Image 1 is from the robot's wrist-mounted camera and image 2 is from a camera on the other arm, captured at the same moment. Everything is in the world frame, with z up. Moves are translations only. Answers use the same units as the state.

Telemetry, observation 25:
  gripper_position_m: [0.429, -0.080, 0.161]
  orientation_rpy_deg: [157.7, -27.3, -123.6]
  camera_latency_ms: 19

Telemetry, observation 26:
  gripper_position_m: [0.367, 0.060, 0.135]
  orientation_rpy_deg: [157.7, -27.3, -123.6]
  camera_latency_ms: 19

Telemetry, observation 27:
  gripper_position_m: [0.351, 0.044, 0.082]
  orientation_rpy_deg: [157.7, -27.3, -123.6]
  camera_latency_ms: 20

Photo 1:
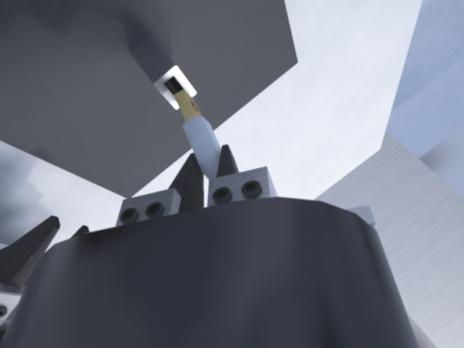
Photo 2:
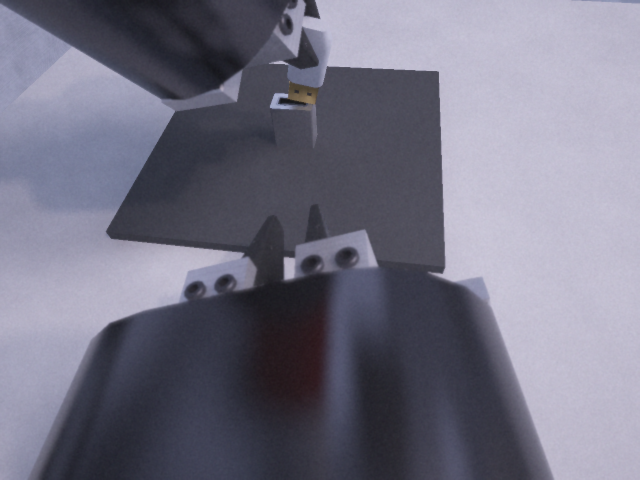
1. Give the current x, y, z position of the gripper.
[0.351, 0.044, 0.082]
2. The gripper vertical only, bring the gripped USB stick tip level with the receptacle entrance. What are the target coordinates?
[0.351, 0.044, 0.080]
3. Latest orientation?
[157.7, -27.3, -123.6]
